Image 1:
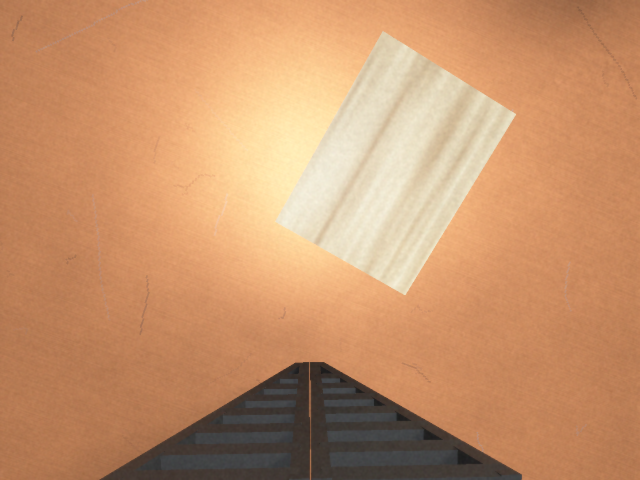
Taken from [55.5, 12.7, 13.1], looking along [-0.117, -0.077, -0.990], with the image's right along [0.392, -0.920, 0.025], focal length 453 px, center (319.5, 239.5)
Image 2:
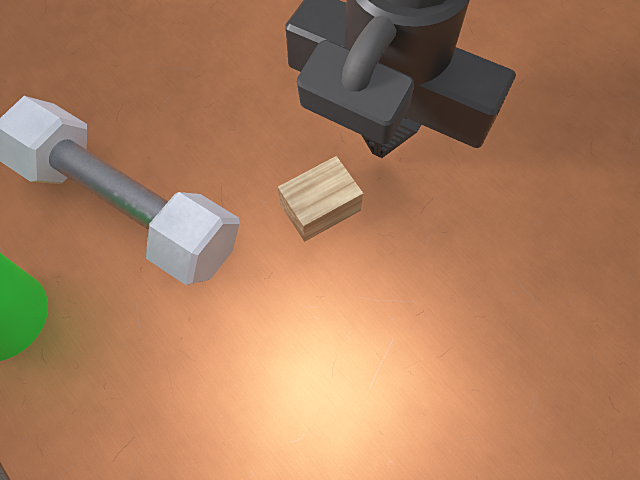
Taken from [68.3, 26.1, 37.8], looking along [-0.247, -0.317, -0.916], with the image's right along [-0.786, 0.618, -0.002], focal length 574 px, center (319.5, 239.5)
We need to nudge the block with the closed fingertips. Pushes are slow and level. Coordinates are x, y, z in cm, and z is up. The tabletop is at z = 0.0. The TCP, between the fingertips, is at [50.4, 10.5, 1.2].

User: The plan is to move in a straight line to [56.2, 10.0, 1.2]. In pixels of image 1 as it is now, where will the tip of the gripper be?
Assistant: [412, 192]

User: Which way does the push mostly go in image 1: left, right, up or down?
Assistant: up

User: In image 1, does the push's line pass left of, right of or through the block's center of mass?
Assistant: Right of it

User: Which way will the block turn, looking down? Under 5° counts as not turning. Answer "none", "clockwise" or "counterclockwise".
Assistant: counterclockwise

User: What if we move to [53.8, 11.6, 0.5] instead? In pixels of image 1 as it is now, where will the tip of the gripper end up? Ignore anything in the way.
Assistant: [321, 249]
